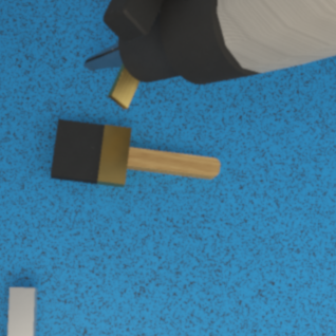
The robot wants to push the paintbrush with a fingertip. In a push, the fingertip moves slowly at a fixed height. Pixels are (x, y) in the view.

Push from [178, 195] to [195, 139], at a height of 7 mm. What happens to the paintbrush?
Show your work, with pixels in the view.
In the view, it goes mostly up.
The center of mass is at [119, 156].
The push's line passes right of the center of mass.
Pushing up, right of the center of mass, turns it counterclockwise.
Answer: It slides, and turns counterclockwise by about 25° (seen from above).
